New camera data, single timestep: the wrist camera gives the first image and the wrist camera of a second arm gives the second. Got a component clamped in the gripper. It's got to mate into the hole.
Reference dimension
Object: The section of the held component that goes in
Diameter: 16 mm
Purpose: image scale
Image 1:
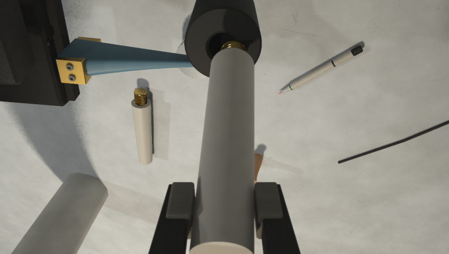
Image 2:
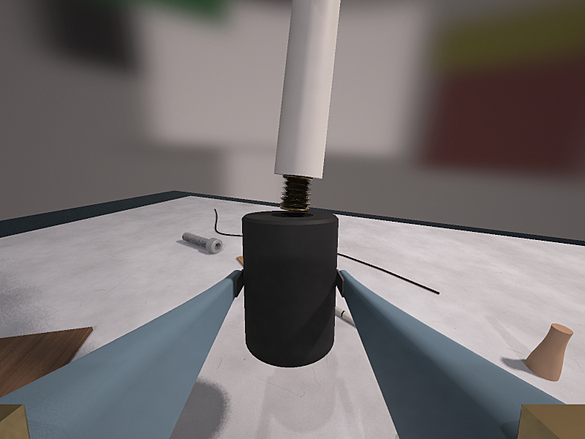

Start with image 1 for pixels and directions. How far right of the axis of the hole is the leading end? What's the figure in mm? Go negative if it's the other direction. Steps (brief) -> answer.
Leading end at (233,52), hole at (223,48)
Gap along the axis ≈ 2.0 mm
Pushed straight in, it lands at (233,50)
Its miss has a component of 10.4 px right
Scale that way ≈ 1.67 px/mm
Offset = 10.4 / 1.67 = 6.2 mm
Answer: +6.2
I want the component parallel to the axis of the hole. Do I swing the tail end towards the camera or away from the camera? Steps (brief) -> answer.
If it were straight, the component would be seen about 24° from end-on
It's seen about 29° from end-on
Its tail end leans 29 - 24 = 5° away from the camera, so its leading end points towards the camera
Answer: towards
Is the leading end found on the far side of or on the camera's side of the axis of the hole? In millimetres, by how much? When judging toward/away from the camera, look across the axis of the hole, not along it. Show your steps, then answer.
Image 1: leading end at (233,52), hole at (223,48)
Image 2: leading end at (294,209), hole at (292,214)
Let g be the gap along the axis, d the offset away from image 1's camera, and s the offset to the right in image 1
s ≈ 6.2 mm
In image 1 it looks 2.1 mm out along the axis: 0.39 g + 0.92 d - 0.04 s = 2.1
In image 2 it looks 2.7 mm out along the axis: 0.99 g + 0.01 d + 0.11 s = 2.7
Solving: g = 2.0 mm, d = 1.7 mm
Answer: 1.7 mm to the far side
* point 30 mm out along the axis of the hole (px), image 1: (221,71)
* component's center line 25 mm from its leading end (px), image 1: (232,75)
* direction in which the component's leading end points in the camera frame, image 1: [0.05, -0.68, 0.73]
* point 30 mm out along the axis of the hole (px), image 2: (292,151)
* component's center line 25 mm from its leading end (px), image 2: (299,159)
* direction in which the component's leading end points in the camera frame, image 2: [-0.10, 0.98, 0.17]
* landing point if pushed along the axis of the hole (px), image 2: (294,213)
